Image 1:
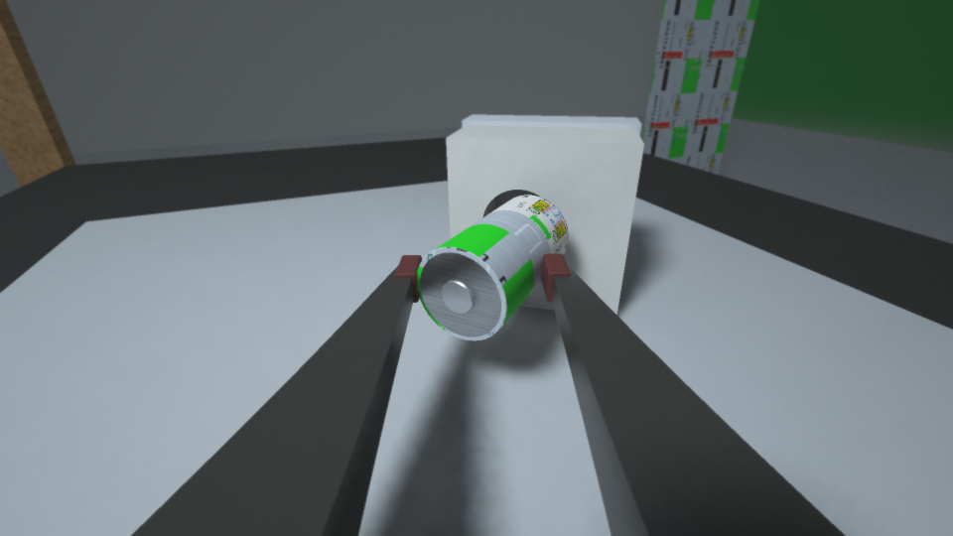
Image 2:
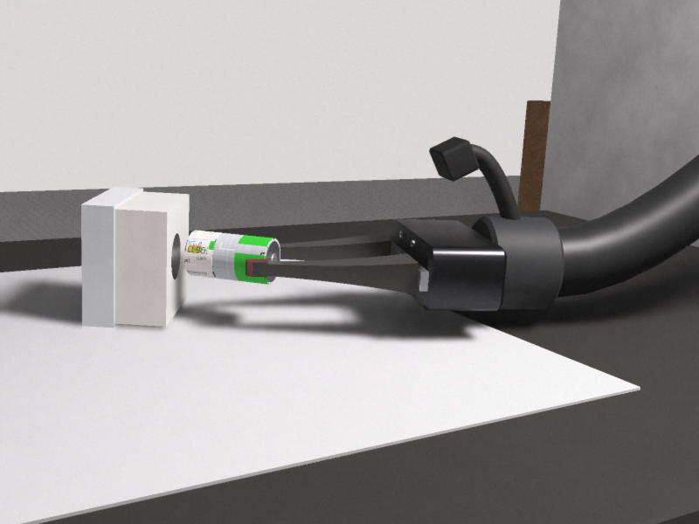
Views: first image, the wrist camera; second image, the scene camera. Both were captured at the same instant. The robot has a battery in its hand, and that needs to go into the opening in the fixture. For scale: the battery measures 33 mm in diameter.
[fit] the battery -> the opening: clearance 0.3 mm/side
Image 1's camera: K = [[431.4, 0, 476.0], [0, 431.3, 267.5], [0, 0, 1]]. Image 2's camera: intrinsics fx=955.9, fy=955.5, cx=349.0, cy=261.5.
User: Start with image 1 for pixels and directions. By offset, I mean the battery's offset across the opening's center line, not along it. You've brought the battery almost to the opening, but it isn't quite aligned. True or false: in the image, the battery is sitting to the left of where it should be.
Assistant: False

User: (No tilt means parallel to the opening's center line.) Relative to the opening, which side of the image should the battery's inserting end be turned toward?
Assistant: Left

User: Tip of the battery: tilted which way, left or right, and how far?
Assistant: 15° to the right

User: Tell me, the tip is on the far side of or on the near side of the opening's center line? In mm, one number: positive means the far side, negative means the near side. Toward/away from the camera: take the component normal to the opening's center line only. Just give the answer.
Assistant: -3.5

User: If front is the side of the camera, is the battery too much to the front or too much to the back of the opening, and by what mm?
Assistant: Too much to the front, 3.5 mm.
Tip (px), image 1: (531, 232)
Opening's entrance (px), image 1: (518, 225)
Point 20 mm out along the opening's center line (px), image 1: (511, 242)
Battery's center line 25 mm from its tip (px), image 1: (506, 254)
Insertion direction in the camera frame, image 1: [0.23, -0.44, 0.87]
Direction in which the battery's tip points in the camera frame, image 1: [0.48, -0.39, 0.79]
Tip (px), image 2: (193, 252)
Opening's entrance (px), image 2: (176, 256)
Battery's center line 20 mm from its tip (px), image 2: (219, 255)
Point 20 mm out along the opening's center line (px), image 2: (203, 257)
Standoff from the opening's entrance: 11.6 mm
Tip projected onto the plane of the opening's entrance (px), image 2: (177, 252)
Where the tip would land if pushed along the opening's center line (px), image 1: (534, 223)
